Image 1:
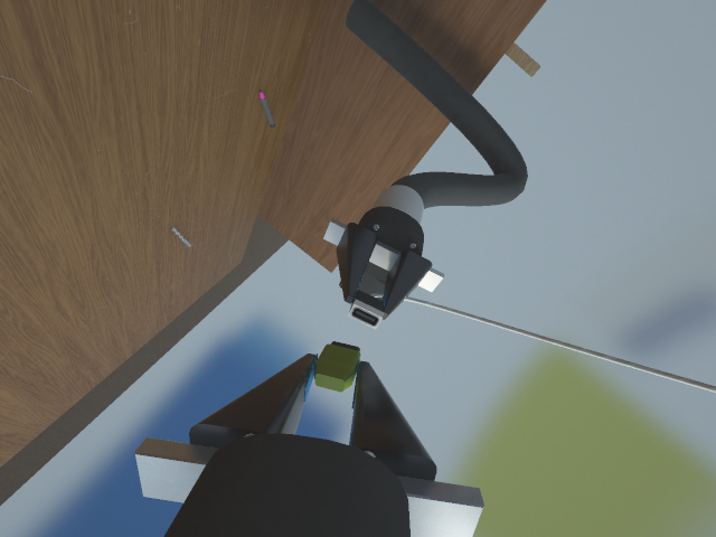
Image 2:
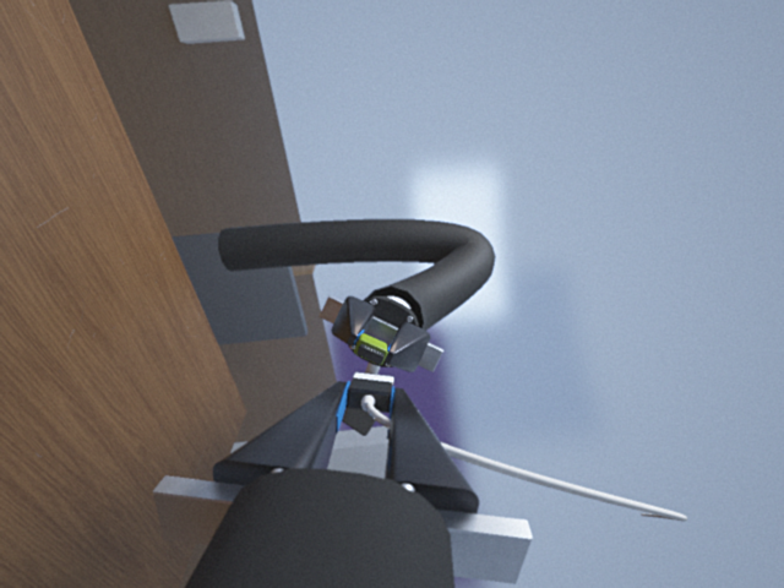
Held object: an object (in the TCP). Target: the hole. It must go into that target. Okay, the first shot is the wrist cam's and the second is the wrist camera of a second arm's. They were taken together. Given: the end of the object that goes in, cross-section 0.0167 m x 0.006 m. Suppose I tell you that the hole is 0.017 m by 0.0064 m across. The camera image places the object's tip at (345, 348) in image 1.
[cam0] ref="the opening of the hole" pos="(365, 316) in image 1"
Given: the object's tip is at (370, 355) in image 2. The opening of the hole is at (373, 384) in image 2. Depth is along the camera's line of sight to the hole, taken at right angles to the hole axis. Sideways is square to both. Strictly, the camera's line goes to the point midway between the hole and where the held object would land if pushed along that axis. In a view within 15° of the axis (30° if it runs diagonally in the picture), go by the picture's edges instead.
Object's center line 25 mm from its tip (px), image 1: (331, 378)
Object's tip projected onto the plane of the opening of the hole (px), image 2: (364, 368)
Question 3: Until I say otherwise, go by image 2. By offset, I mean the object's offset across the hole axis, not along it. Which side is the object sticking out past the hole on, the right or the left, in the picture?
left
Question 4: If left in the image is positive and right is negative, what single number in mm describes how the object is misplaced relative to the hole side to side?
+7 mm
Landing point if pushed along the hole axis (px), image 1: (352, 322)
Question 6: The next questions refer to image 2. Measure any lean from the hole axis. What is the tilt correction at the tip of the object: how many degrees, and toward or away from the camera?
2° toward the camera
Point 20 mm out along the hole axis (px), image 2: (376, 373)
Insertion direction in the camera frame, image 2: [-0.03, 0.05, -1.00]
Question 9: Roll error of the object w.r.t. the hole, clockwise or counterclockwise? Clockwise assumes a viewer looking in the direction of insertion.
Counterclockwise
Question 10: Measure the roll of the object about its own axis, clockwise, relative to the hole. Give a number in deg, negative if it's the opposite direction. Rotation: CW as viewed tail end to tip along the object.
-19
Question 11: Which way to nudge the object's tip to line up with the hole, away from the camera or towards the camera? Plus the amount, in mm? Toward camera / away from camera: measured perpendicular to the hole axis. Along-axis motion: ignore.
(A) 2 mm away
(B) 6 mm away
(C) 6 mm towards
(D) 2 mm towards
B
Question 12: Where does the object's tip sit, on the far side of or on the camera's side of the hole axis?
Camera's side
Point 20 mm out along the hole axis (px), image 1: (361, 333)
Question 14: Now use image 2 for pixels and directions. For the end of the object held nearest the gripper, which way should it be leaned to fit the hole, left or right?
right
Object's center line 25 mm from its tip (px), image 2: (371, 344)
